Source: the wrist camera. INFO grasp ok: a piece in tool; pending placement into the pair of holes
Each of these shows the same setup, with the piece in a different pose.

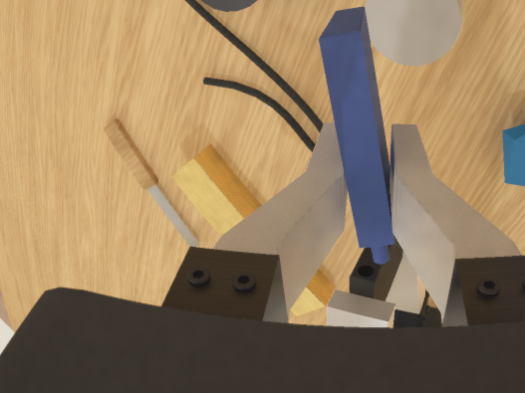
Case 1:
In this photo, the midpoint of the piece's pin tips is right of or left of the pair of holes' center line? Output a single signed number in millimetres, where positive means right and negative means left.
0
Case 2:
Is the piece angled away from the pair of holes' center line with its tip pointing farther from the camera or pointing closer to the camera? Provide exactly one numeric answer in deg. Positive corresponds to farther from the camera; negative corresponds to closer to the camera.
-3
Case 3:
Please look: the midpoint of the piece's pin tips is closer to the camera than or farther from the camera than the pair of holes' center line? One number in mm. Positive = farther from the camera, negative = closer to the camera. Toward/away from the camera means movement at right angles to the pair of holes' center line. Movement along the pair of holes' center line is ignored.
0
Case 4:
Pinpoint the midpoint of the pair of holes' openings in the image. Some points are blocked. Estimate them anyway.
(380, 239)

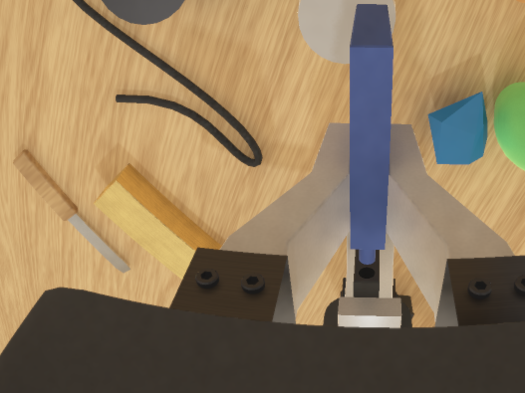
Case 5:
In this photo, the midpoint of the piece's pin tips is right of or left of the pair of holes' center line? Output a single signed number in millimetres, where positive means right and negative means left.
0
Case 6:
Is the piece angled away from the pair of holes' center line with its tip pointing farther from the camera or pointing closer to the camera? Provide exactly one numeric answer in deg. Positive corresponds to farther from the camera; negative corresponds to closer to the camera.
0
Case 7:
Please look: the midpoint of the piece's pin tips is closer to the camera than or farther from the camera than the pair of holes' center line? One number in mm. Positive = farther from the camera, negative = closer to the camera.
0
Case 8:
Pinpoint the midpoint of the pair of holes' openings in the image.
(367, 239)

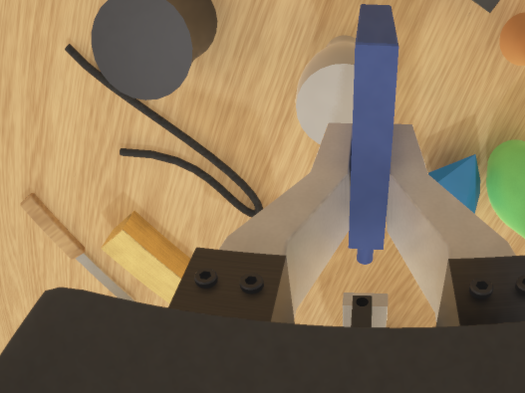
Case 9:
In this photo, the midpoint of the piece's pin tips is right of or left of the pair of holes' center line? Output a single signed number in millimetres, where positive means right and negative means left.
1
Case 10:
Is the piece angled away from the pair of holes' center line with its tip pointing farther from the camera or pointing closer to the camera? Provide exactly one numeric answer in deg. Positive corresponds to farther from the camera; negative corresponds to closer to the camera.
-1
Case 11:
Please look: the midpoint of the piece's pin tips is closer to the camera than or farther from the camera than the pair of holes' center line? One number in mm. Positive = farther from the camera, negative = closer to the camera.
8
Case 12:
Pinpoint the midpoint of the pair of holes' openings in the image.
(360, 332)

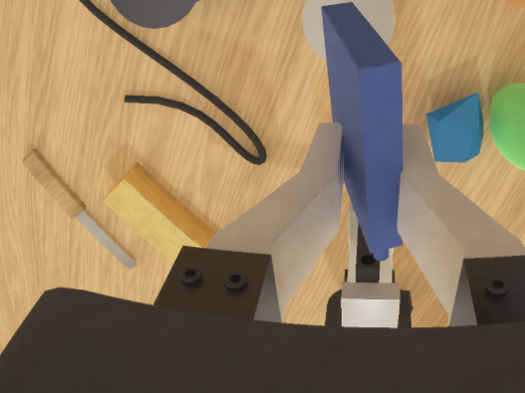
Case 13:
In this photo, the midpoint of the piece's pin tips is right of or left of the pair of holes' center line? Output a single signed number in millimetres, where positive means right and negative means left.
0
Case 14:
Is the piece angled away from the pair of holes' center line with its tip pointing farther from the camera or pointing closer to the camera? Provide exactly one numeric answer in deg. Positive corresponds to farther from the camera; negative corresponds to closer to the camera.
7
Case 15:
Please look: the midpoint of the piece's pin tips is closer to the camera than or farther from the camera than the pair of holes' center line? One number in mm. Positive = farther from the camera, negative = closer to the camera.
-8
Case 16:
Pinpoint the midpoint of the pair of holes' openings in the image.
(368, 229)
